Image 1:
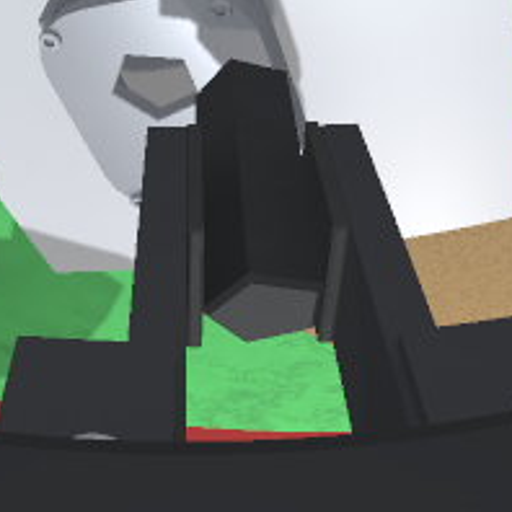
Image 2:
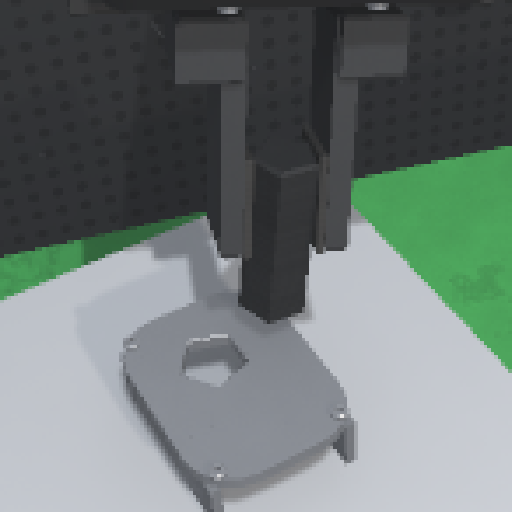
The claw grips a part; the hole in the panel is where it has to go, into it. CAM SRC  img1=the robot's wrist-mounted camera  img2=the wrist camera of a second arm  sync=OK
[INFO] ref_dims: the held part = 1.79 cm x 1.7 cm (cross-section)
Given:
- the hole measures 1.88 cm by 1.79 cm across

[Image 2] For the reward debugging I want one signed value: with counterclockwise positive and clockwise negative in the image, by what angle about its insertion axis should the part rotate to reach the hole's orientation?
18°
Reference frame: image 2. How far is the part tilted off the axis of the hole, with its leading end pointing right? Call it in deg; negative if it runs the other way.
-8
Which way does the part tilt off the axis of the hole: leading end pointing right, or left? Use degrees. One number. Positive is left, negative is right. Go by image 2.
8
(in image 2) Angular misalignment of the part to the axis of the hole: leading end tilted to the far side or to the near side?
near side
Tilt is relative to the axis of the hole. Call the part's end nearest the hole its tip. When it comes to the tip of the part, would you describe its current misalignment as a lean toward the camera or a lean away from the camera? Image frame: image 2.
Toward
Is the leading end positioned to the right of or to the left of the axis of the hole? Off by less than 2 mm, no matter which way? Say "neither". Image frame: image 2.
right
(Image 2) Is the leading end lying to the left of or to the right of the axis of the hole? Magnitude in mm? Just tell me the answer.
17.9 mm right
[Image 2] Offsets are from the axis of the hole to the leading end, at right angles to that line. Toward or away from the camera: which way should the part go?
Toward the camera
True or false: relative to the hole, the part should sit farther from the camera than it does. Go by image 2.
False
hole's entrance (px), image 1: (155, 86)
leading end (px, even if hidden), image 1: (244, 92)
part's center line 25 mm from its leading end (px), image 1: (254, 187)
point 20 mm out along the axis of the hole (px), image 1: (138, 157)
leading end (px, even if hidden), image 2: (272, 304)
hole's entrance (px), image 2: (212, 359)
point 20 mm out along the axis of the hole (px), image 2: (205, 309)
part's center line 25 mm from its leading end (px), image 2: (278, 233)
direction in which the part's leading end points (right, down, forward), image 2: [-0.10, 0.79, 0.61]
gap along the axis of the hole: 8.6 mm
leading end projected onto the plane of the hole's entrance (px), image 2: (273, 325)
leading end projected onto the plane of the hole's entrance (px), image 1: (247, 63)
